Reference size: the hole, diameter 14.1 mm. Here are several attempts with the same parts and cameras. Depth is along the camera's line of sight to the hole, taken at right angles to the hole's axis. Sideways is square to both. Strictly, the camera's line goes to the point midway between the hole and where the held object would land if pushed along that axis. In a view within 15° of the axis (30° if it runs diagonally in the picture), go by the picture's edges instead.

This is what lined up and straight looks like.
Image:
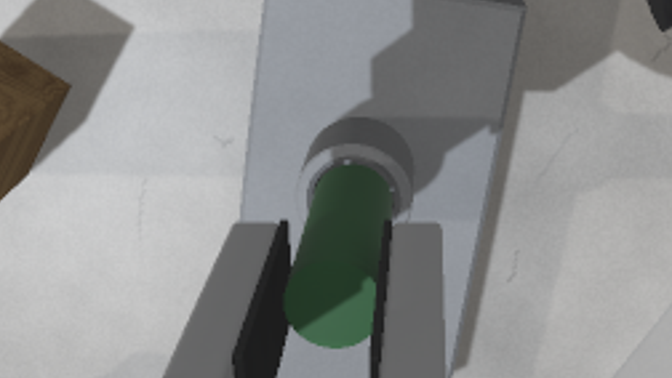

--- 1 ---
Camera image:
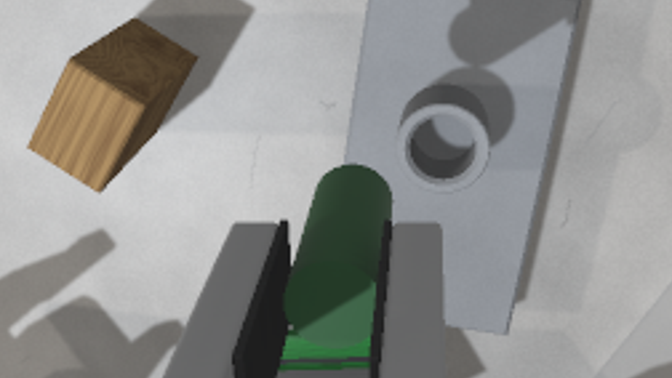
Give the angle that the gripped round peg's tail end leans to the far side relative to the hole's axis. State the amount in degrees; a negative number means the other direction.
-0.6
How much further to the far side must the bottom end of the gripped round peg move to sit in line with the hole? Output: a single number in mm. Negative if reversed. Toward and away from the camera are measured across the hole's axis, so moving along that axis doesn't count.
+2.6
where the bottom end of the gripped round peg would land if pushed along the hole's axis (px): [375, 125]

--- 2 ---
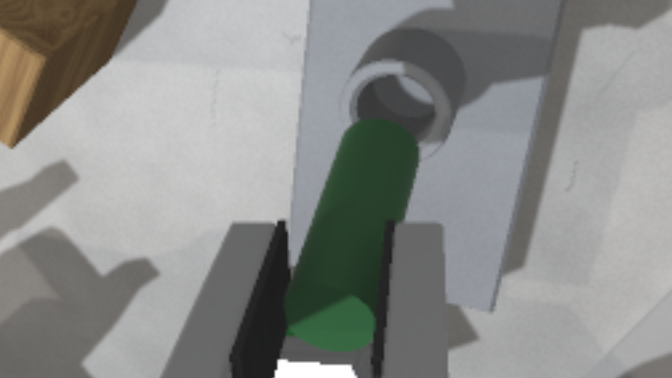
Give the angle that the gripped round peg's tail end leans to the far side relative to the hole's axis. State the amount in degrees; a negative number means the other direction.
+7.9
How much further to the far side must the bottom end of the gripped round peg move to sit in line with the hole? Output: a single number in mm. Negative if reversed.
-1.6
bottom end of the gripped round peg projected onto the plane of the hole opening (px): [393, 122]
